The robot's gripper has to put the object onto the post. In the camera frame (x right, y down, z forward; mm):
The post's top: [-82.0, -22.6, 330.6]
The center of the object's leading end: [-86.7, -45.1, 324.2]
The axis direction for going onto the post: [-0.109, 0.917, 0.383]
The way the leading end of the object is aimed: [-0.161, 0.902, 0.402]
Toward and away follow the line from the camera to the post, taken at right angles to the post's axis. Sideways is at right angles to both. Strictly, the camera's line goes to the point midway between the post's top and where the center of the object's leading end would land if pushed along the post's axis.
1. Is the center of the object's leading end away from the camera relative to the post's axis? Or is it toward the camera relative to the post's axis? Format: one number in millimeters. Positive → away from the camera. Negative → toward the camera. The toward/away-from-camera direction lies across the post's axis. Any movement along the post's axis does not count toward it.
4.4
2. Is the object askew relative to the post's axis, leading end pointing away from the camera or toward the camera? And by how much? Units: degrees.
2° away
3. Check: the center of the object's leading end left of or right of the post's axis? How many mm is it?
6.4 mm left
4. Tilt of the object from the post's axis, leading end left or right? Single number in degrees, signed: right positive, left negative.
-3
